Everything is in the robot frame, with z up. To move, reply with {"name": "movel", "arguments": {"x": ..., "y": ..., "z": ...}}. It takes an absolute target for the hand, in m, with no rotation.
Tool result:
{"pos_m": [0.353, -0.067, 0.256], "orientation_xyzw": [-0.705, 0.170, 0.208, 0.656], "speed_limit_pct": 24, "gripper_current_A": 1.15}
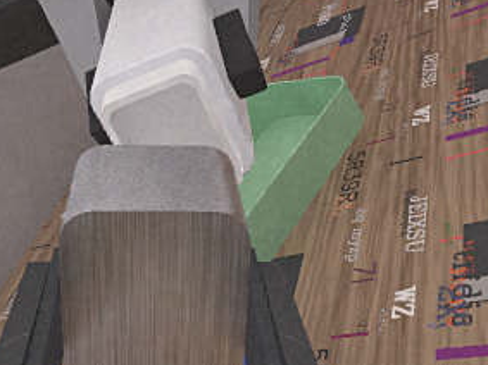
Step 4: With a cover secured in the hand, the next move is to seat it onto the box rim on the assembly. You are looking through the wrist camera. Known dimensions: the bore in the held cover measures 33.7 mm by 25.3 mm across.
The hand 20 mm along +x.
{"name": "movel", "arguments": {"x": 0.373, "y": -0.067, "z": 0.256}}
